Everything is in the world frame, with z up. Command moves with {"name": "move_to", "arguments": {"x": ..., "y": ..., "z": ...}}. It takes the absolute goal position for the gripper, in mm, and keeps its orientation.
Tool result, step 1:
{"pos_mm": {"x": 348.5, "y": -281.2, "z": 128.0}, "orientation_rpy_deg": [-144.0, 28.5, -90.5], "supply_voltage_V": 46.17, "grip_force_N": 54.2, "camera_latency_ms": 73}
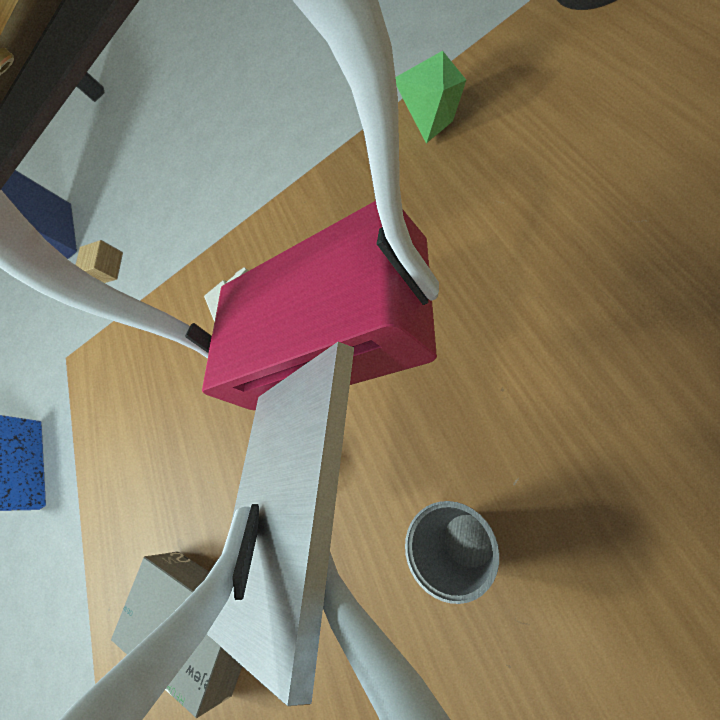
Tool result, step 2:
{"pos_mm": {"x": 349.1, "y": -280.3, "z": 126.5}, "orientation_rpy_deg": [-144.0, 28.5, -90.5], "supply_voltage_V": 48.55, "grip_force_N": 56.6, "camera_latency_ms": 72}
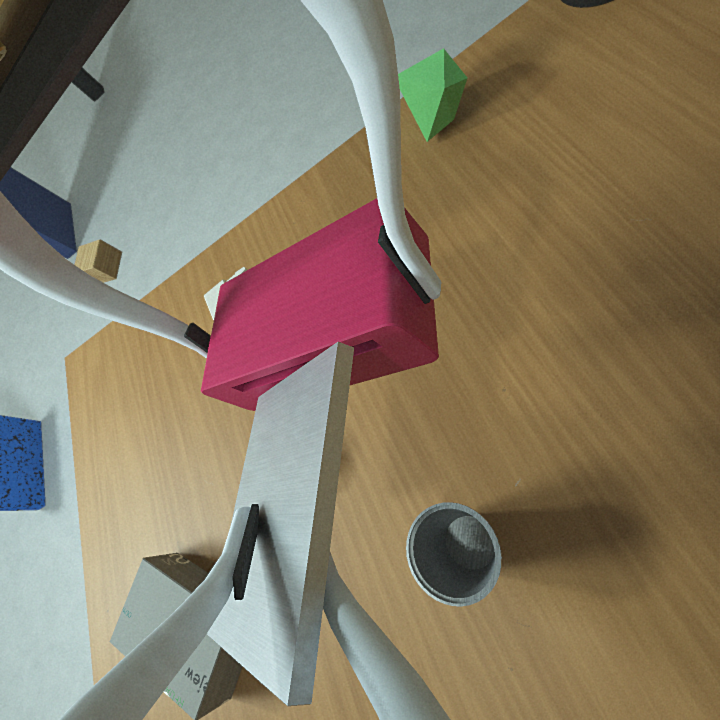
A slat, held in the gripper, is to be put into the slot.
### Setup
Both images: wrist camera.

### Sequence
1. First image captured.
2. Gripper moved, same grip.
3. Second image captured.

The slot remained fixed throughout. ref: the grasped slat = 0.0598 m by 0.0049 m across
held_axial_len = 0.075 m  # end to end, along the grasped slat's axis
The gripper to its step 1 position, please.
{"name": "move_to", "arguments": {"x": 348.5, "y": -281.2, "z": 128.0}}
